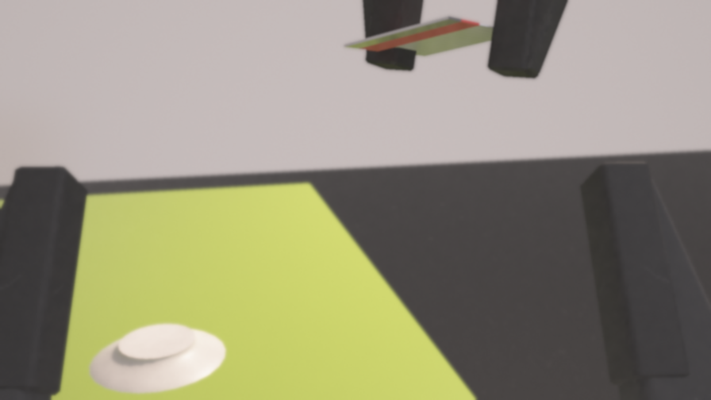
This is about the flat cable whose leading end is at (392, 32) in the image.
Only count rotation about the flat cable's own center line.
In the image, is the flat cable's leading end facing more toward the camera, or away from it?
Toward

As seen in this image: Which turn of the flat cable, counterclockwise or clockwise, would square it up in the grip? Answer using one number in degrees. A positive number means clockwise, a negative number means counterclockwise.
13

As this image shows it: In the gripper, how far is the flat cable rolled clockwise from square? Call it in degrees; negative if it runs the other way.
-13

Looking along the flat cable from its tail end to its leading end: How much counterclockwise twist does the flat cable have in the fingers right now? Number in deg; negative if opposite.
-13

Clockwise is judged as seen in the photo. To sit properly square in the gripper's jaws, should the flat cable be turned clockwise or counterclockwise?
Clockwise
